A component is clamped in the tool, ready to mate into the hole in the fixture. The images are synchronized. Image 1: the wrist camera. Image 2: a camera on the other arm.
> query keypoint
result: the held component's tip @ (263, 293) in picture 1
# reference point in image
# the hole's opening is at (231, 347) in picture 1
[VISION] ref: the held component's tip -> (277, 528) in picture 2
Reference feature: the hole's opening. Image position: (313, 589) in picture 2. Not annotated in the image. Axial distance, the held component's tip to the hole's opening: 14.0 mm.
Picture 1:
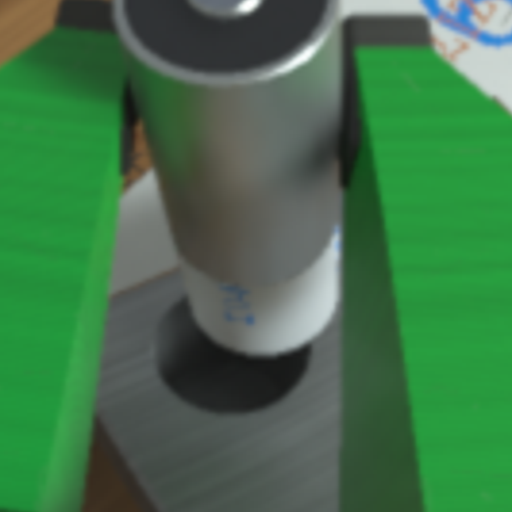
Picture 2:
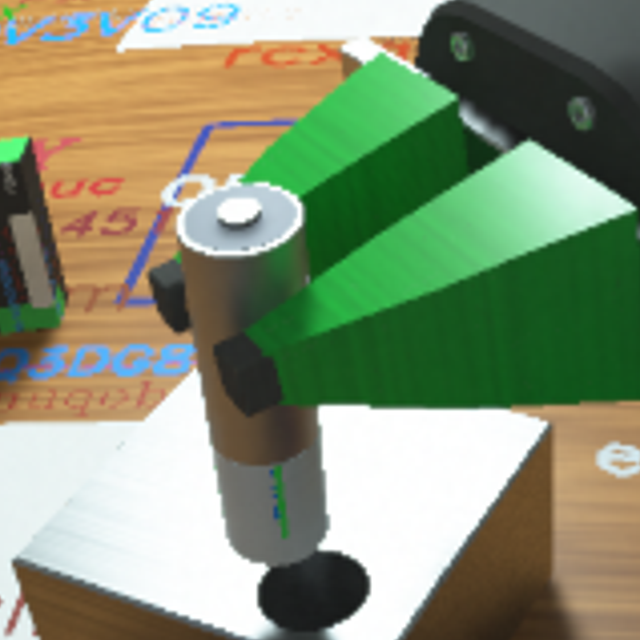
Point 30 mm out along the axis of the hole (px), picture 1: (240, 269)
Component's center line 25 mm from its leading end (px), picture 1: (253, 211)
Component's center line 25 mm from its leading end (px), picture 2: (263, 422)
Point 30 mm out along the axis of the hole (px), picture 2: (292, 459)
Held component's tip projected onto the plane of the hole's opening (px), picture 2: (287, 585)
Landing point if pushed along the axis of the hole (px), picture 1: (257, 327)
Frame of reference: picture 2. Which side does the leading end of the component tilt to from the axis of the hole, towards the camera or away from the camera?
Away
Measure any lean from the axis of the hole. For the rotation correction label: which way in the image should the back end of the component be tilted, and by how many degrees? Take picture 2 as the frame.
Left, 2°
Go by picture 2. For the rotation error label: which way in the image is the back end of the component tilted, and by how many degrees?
Right, 2°
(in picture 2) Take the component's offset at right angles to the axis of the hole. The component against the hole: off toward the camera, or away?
away
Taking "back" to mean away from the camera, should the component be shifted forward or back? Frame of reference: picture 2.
forward
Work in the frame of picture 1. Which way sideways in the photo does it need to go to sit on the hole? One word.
left
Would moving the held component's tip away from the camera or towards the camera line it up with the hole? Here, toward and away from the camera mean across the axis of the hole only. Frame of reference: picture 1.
Towards
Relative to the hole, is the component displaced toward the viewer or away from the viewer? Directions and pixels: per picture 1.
Away from the viewer
